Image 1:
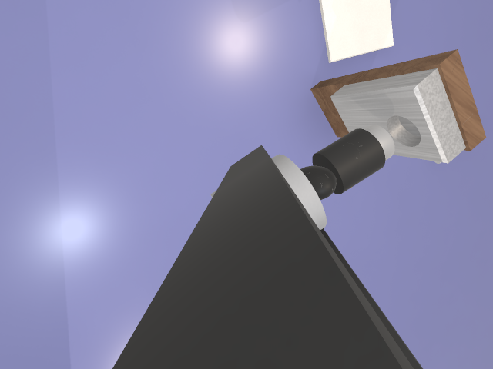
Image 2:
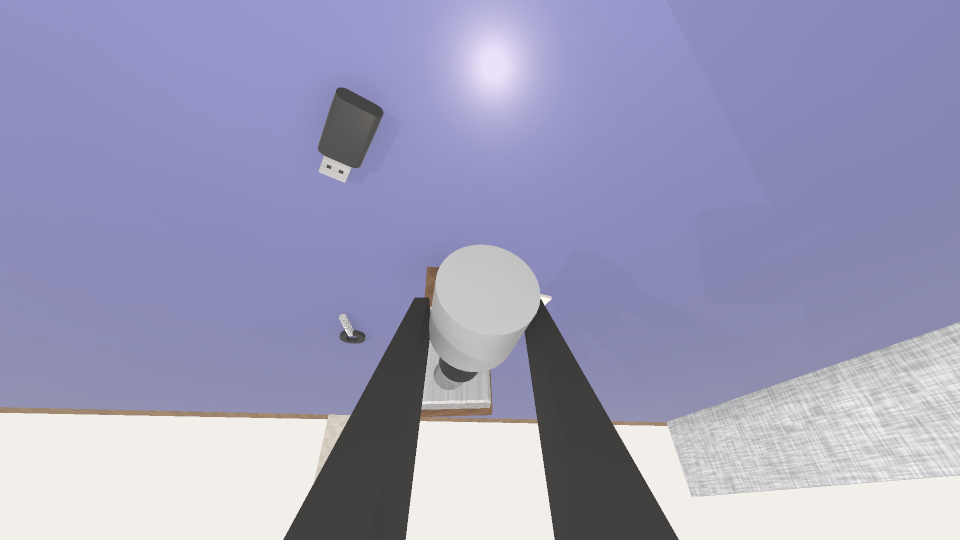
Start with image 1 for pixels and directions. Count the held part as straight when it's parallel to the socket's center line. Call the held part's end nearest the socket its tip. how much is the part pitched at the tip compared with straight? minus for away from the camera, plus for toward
-4.5°

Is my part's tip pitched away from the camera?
Yes.

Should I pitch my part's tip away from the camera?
No.

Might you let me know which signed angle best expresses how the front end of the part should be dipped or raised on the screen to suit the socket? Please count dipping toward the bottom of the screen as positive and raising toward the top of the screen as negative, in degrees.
-7.4°

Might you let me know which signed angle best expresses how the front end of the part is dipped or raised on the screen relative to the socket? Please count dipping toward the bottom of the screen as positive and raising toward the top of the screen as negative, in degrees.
+7.4°

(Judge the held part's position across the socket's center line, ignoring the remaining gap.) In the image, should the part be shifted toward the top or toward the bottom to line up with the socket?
Toward the bottom

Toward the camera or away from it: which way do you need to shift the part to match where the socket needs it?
Away

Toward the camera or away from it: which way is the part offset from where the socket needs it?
Toward

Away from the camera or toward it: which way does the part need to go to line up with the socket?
away
